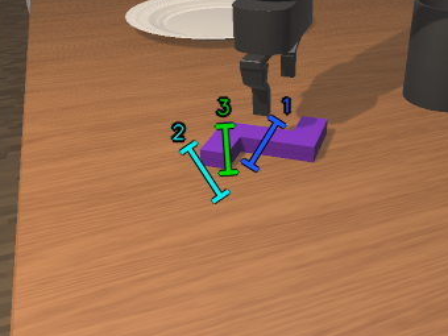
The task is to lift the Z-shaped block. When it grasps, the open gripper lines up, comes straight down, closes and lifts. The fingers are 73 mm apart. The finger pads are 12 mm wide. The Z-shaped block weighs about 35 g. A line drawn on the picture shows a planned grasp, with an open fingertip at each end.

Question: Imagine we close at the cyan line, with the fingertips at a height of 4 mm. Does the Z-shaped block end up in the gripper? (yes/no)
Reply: no
